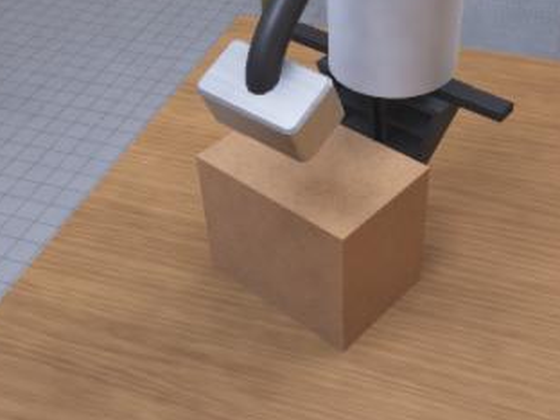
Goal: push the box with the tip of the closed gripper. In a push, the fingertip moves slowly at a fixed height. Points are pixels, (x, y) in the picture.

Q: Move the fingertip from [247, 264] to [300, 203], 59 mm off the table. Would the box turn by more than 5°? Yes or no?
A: No
